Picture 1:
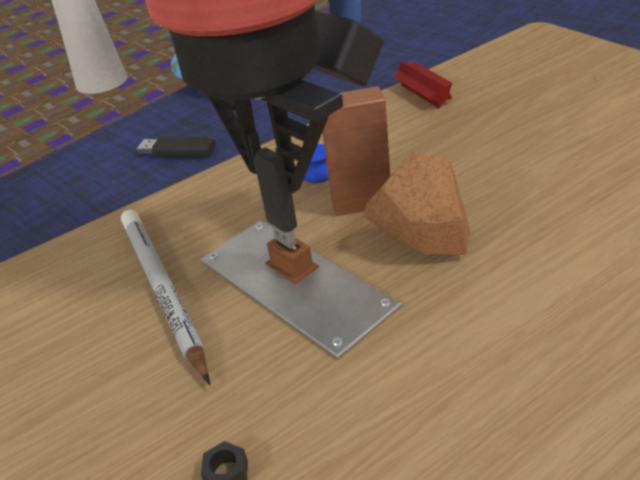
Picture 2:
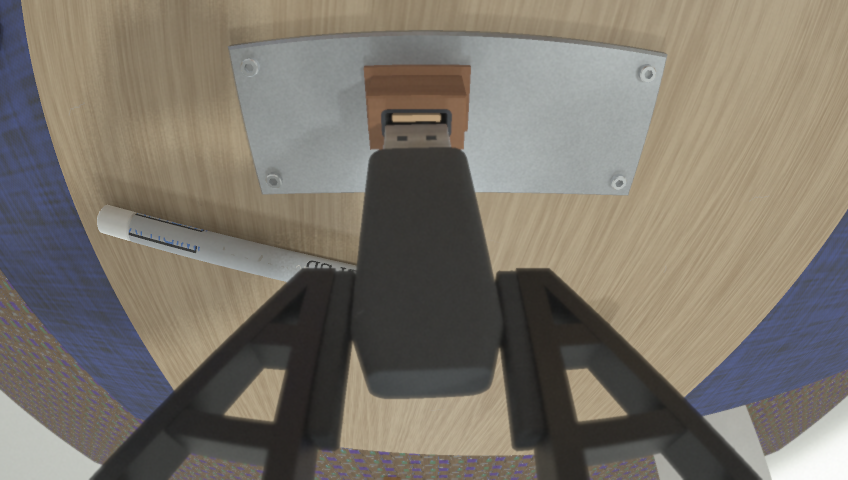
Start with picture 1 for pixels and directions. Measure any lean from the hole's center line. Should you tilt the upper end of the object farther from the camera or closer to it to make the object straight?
farther
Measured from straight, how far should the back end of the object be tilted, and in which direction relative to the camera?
3°, away from the camera
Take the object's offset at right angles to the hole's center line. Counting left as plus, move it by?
-0.8 mm
